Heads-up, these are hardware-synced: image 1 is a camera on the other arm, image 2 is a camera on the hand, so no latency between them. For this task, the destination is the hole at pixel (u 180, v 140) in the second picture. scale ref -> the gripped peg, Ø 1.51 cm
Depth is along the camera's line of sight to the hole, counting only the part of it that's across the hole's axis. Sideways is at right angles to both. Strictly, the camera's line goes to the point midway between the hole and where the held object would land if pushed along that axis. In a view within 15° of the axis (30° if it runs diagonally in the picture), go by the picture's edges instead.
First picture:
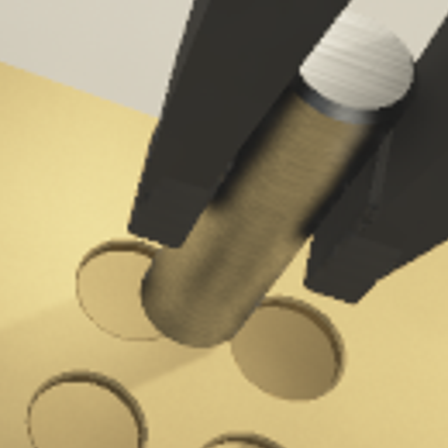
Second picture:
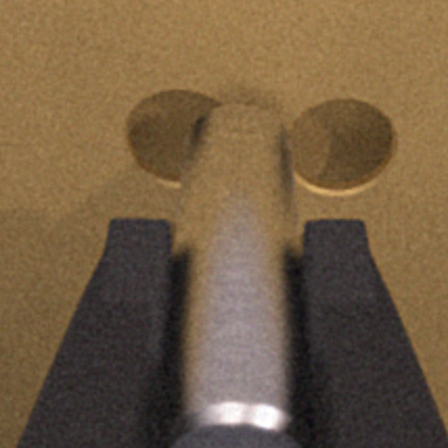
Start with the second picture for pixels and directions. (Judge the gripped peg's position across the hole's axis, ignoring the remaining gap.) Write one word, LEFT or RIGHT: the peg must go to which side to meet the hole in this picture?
LEFT

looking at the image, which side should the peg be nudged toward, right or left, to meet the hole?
left

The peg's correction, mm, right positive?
-8.1 mm
